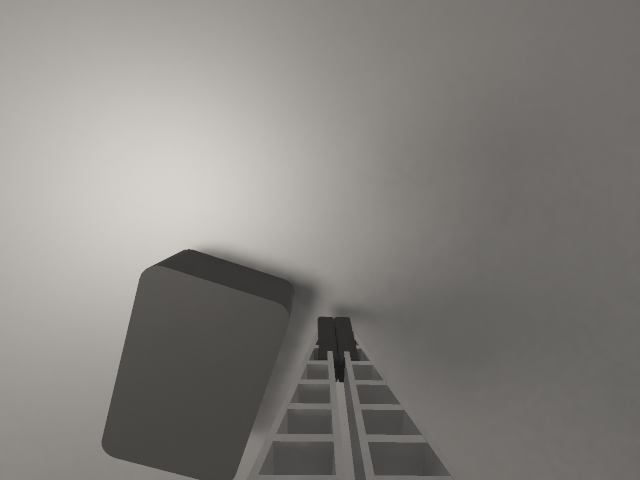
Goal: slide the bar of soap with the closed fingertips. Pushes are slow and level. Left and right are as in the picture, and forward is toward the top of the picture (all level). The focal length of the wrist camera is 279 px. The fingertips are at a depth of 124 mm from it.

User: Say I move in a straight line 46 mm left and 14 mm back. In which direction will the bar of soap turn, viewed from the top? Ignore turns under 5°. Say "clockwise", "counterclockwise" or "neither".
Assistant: counterclockwise

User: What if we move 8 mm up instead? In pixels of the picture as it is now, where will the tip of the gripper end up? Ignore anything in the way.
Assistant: (334, 335)

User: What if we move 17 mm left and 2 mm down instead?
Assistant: (294, 324)

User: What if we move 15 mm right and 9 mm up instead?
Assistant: (370, 336)

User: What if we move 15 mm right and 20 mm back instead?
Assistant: (366, 366)
